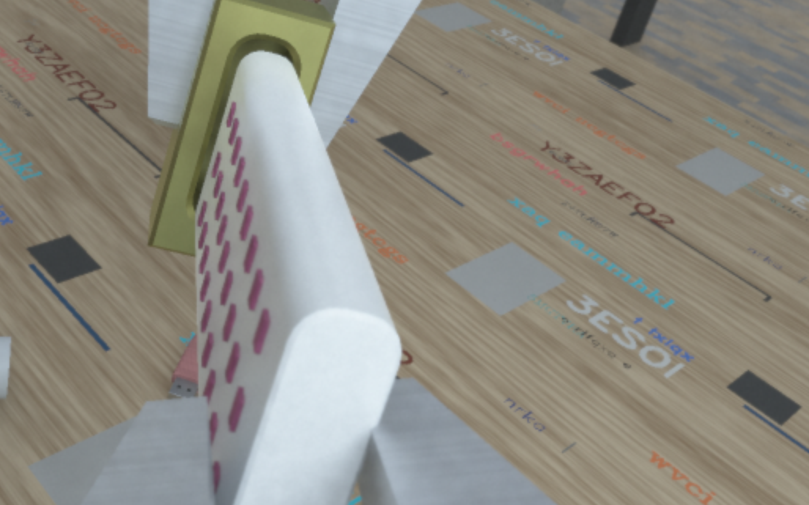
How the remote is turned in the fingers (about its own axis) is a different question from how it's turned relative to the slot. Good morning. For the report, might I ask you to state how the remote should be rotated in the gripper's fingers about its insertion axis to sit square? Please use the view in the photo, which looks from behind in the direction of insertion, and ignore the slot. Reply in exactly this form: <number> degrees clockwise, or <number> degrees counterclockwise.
19 degrees counterclockwise
